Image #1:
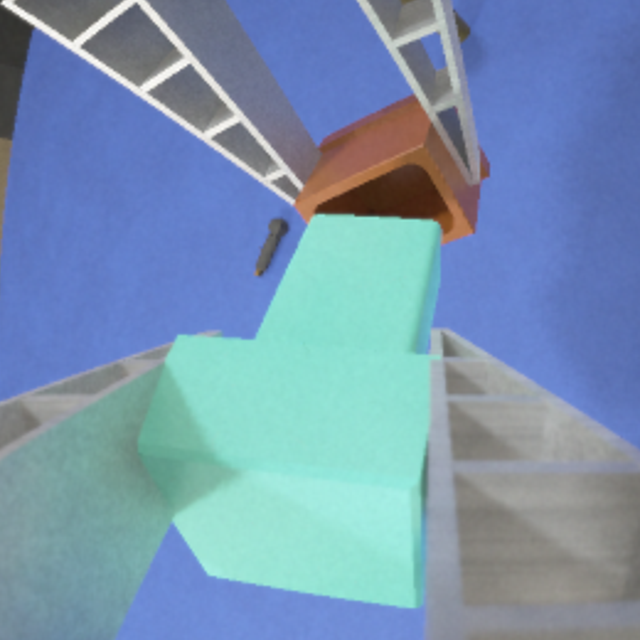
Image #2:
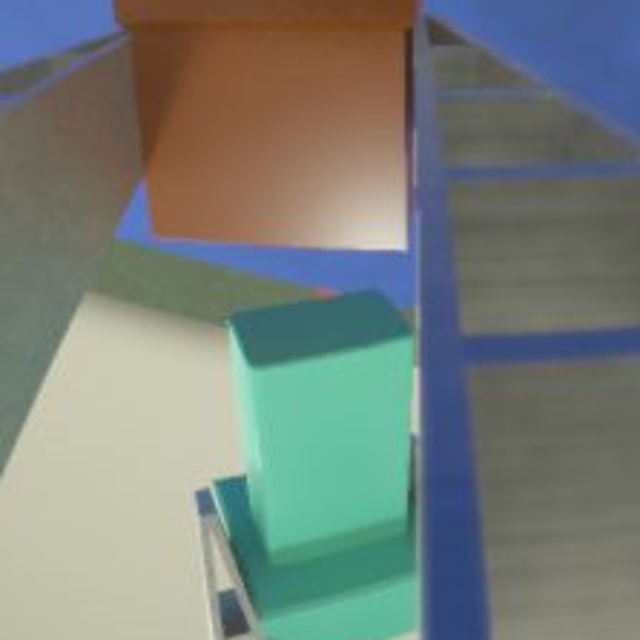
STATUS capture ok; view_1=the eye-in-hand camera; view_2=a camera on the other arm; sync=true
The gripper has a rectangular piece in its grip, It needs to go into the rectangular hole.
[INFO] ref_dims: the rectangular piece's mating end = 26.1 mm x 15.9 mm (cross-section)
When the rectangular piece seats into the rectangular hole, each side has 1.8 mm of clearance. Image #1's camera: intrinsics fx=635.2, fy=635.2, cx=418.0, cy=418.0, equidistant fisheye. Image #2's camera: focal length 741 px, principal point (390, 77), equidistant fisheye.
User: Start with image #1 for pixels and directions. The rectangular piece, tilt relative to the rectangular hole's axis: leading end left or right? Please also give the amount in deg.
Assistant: 0.2 degrees right

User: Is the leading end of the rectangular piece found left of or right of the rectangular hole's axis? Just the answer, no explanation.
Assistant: right

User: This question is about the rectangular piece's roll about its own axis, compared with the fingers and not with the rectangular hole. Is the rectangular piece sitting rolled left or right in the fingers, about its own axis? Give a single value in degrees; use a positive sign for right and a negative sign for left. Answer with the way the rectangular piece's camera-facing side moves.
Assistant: -0.1

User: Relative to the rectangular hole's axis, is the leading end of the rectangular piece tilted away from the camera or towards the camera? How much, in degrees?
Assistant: 2.4 degrees towards

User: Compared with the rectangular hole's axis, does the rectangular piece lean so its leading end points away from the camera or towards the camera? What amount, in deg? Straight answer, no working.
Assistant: 2.4 degrees towards

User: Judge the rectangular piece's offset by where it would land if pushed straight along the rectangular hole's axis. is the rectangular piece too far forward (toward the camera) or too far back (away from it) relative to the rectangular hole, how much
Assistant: too far forward, 4.1 mm

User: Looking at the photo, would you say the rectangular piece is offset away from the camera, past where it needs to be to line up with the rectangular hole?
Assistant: No

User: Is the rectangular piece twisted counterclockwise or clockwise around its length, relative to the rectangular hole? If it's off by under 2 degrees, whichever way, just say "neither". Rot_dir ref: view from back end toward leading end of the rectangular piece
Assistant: clockwise

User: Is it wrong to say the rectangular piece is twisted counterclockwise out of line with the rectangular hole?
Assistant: Yes
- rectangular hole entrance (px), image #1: (382, 218)
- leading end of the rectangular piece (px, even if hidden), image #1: (377, 248)
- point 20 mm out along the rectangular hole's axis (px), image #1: (366, 268)
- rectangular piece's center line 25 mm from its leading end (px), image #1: (349, 332)
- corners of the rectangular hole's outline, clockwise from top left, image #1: (307, 209), (419, 158), (460, 228), (351, 271)
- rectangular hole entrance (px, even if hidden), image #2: (293, 211)
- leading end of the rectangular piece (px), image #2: (320, 324)
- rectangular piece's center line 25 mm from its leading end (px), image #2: (324, 443)
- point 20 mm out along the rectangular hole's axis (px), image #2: (301, 326)
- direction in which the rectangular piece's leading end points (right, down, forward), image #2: [0.02, -0.97, -0.25]
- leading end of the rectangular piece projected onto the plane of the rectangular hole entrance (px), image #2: (314, 218)
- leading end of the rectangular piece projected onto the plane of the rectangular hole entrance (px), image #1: (391, 204)

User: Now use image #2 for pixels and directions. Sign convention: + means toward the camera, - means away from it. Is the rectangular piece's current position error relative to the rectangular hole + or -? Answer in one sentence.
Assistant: The error is +.
